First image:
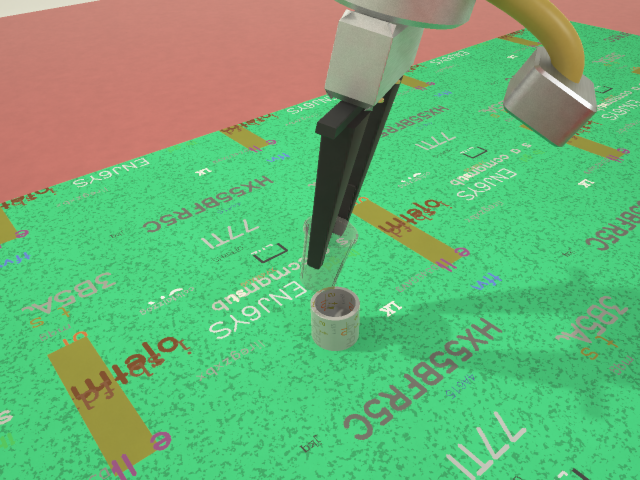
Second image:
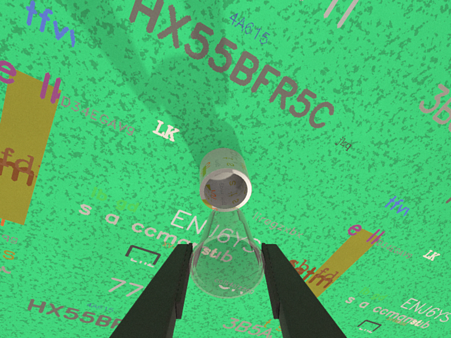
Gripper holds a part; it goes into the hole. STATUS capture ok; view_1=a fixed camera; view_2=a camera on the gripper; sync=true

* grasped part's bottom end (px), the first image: (317, 280)
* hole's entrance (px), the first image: (335, 302)
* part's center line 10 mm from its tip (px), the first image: (320, 269)
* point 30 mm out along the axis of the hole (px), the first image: (334, 267)
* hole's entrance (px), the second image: (225, 191)
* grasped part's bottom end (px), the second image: (226, 222)
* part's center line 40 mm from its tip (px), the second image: (227, 265)
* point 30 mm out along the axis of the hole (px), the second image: (230, 222)
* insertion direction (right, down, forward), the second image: [-0.08, -0.49, 0.87]
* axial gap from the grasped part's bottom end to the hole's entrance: 15.4 mm
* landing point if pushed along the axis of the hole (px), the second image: (224, 207)
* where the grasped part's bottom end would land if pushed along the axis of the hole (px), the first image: (318, 297)
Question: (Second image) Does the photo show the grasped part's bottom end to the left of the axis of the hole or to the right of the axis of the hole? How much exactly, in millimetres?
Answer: left, 2.0 mm
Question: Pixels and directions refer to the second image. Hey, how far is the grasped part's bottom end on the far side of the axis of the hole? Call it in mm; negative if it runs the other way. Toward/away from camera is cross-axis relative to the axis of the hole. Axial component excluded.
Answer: 12.4
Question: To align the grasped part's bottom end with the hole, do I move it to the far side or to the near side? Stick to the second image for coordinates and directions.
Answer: near side
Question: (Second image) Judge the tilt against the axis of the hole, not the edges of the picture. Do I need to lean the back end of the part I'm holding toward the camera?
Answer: No.
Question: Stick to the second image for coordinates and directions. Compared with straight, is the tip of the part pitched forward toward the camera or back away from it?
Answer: The tip is pitched back away from the camera.
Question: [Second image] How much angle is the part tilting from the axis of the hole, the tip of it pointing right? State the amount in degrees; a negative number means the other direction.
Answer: 3
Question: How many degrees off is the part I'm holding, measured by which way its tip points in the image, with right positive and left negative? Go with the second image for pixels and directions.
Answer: 3°
